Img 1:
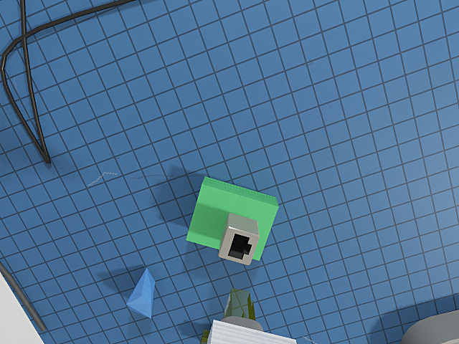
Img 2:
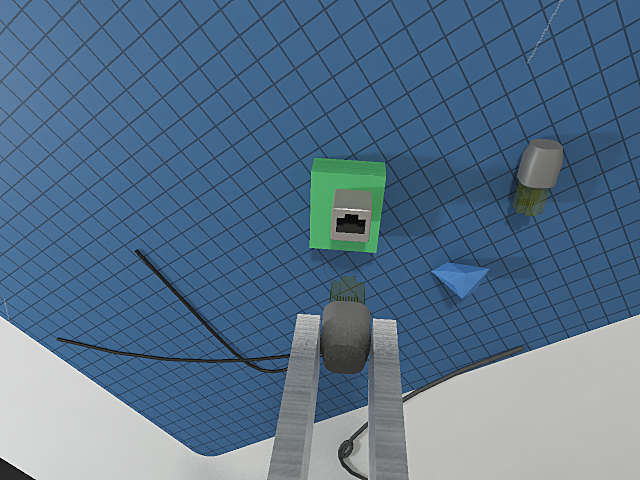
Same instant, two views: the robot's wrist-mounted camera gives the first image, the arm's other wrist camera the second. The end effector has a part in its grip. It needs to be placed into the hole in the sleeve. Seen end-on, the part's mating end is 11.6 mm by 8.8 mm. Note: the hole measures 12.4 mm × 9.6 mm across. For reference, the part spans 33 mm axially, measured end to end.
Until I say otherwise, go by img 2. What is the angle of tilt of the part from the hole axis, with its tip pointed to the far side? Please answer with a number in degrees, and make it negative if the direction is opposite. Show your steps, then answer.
Tip at (347, 288)
30 mm back along its center line: (344, 352)
If it were straight, that would be at (344, 356)
The difference has a component of 3.2 px to the near side
At about 2.3 px/mm, that's 3.2 / 2.3 = 1.4 mm
Its rear end leans asin(1.4 / 30) = 3° that way, so its tip points to the far side
Final answer: 3

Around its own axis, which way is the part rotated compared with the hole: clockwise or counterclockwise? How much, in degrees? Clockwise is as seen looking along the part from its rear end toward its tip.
Counterclockwise, 2°
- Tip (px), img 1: (236, 302)
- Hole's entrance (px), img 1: (238, 246)
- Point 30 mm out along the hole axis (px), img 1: (237, 285)
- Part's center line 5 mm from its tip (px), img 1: (236, 313)
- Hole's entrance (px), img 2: (350, 226)
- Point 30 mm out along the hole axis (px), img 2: (348, 269)
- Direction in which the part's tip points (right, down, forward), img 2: [0.07, -0.52, 0.85]
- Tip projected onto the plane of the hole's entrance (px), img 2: (351, 226)
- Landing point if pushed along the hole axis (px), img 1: (238, 246)
